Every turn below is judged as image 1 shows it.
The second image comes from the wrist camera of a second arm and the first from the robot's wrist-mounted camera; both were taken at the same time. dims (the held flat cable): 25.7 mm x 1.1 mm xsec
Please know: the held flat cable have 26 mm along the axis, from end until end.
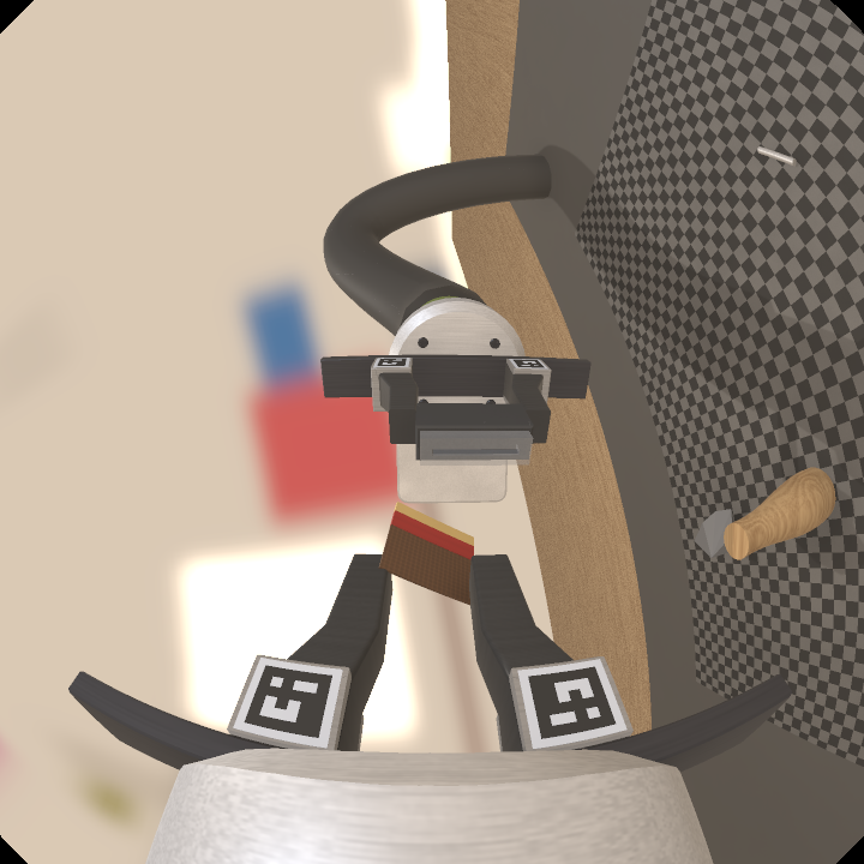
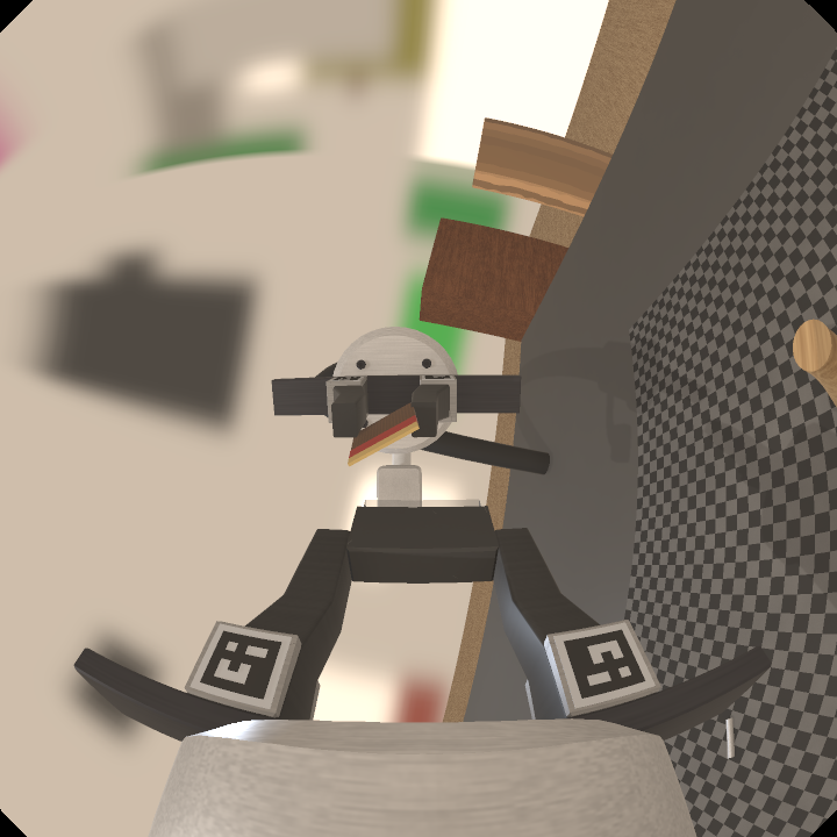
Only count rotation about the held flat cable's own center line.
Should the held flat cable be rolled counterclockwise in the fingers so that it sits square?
yes

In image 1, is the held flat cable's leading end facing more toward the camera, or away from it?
away
